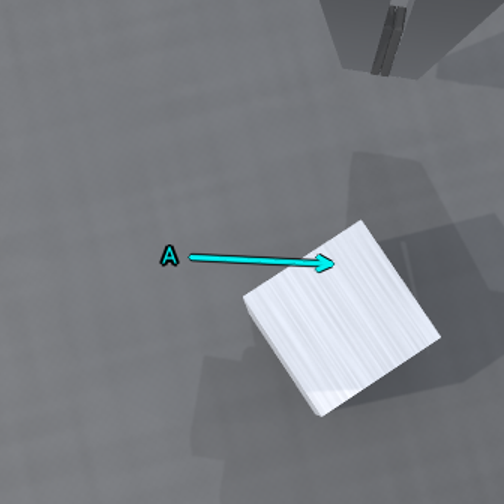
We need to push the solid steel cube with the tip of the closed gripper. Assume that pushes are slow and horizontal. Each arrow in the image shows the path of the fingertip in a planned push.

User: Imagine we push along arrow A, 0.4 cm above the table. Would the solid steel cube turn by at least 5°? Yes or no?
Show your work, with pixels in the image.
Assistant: The push goes from (191, 257) to (330, 263).
In the image, it goes mostly right.
The center of mass is at (336, 324). Projected to the push's height, it's at (333, 329).
The push's line passes above the center of mass.
Pushing right, above the center of mass, turns it clockwise.
Answer: Yes
